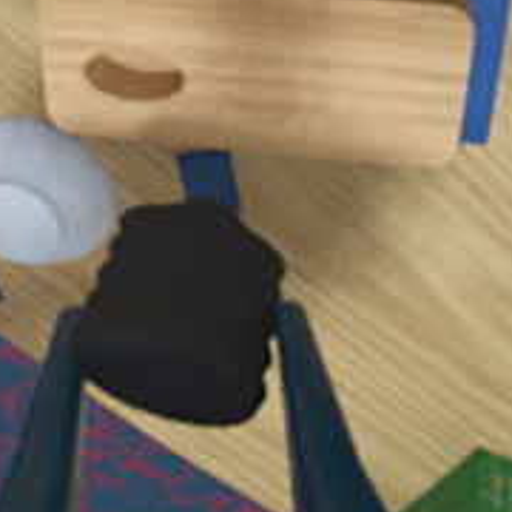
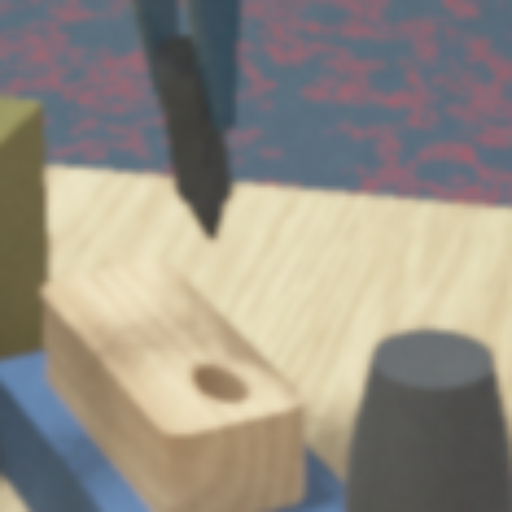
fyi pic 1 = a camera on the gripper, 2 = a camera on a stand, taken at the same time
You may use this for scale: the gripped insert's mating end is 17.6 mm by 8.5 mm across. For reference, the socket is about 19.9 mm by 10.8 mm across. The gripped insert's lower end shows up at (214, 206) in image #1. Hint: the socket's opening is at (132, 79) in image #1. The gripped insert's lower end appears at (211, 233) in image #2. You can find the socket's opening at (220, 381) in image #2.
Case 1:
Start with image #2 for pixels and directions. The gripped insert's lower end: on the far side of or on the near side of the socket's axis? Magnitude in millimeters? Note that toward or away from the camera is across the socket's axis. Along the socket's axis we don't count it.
22.0 mm to the far side
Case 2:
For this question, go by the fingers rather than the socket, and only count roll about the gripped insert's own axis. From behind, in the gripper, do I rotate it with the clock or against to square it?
against
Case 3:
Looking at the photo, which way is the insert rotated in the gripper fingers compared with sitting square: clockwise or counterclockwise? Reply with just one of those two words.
clockwise
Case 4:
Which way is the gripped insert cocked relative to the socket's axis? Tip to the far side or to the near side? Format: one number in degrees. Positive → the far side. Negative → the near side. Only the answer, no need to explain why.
+1
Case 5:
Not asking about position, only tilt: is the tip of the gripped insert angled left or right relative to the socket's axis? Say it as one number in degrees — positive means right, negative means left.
+7
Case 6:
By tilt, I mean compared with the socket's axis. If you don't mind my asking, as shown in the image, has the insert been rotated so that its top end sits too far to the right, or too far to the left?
Its top end sits 7° too far to the left.
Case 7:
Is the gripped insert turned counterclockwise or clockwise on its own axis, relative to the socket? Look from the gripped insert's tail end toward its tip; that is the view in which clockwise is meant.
clockwise
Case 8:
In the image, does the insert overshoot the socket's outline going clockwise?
Yes.
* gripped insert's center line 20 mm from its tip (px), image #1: (195, 274)
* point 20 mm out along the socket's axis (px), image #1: (103, 136)
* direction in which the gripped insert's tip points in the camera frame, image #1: [0.18, -0.43, 0.88]
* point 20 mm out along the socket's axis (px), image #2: (219, 302)
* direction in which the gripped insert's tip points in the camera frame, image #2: [0.15, 0.91, 0.39]
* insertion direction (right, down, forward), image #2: [0.03, 0.92, 0.38]
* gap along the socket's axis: 26.3 mm
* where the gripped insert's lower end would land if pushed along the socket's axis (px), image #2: (212, 334)
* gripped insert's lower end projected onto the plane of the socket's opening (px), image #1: (238, 123)
